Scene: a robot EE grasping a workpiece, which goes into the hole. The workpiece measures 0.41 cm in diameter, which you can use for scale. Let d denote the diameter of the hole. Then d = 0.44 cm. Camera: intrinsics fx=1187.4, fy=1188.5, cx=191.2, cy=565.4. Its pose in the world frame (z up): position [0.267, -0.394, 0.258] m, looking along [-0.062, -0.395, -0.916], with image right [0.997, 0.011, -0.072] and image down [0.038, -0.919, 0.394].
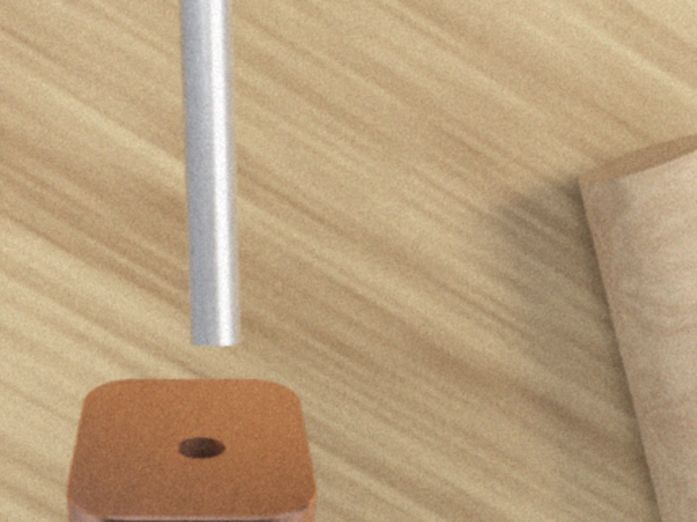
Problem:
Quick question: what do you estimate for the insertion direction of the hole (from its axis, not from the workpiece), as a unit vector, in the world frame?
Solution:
[0.00, -0.99, -0.14]
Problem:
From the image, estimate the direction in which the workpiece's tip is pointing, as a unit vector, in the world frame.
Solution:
[0.06, -0.99, 0.16]
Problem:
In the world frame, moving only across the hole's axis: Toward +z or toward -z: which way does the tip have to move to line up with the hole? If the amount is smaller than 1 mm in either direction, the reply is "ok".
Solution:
-z
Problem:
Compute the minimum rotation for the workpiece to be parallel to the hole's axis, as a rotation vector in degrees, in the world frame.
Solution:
[17, 0, -3]
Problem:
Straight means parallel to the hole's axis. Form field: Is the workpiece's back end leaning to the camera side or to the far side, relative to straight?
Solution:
The back end leans 18° to the far side.
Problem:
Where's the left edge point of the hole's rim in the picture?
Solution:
(176, 447)
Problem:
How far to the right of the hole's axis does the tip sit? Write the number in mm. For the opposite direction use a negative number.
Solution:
1.2
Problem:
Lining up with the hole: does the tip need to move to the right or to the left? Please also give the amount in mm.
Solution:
1.2 mm left
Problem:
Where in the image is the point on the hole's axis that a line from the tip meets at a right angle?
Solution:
(201, 327)
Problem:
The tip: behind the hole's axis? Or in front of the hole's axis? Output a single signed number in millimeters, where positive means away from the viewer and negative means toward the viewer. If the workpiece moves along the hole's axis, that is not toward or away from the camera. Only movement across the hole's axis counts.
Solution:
-3.7
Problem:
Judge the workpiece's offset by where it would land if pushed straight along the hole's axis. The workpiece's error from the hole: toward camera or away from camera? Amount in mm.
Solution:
Toward camera, 3.7 mm.
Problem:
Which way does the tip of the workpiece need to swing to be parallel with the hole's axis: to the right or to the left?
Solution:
Left
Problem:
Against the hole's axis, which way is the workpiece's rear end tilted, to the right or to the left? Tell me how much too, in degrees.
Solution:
2 degrees left
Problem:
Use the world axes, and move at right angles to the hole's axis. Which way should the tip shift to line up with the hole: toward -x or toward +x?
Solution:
-x
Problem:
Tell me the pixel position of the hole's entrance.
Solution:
(200, 448)
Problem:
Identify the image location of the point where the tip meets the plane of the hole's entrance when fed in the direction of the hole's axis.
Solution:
(214, 466)
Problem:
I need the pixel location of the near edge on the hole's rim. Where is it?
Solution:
(200, 459)
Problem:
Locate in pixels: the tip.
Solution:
(215, 343)
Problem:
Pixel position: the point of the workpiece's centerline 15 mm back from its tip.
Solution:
(209, 148)
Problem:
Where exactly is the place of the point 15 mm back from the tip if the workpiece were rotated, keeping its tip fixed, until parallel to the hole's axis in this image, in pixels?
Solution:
(217, 152)
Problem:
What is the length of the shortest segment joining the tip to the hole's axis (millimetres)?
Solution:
3.9
